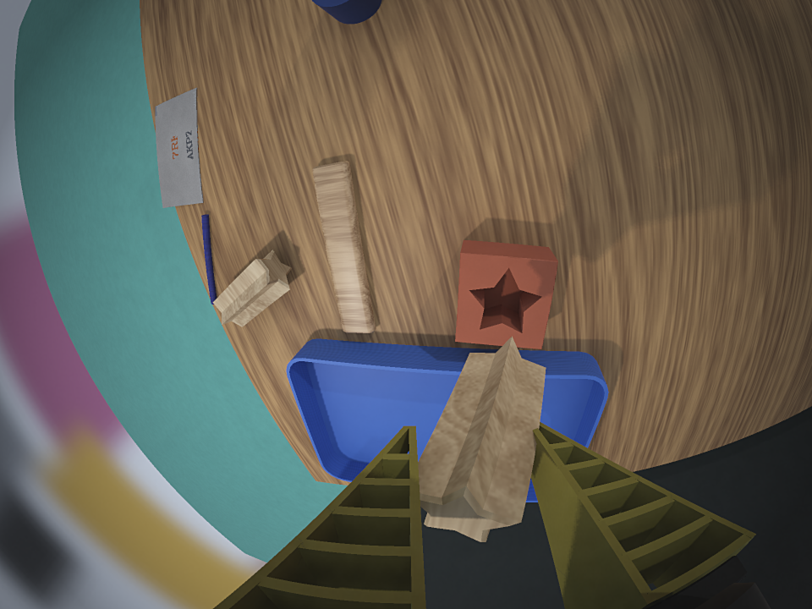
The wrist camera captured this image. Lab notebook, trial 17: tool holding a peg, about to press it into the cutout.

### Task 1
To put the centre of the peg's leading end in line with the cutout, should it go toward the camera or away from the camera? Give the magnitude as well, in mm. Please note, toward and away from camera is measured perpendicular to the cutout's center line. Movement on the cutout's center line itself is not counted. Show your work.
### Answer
Tip at (506, 368), cutout at (504, 304)
Gap along the axis ≈ 44.2 mm
Pushed straight in, it lands at (502, 313)
Its miss has a component of 9.2 px away from the camera
Scale that way ≈ 1.86 px/mm
Offset = 9.2 / 1.86 = 4.9 mm
So: 4.9 mm toward
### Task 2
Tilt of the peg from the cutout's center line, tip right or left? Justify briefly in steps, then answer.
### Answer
Tip at (506, 368)
50 mm back along its center line: (472, 480)
If it were straight, that would be at (507, 483)
The difference has a component of 35.9 px left
At about 3.9 px/mm, that's 35.9 / 3.9 = 9.2 mm
Its back end leans asin(9.2 / 50) = 11° that way, so its tip points right
So: right
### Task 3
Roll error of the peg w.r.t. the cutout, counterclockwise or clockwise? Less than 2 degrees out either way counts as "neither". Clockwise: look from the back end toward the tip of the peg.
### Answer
neither
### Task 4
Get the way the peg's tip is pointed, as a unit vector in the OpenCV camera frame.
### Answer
[0.40, -0.43, 0.81]
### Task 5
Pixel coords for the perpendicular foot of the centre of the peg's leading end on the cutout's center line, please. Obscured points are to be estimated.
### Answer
(509, 356)
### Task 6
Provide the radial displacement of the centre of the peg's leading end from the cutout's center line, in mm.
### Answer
5.2
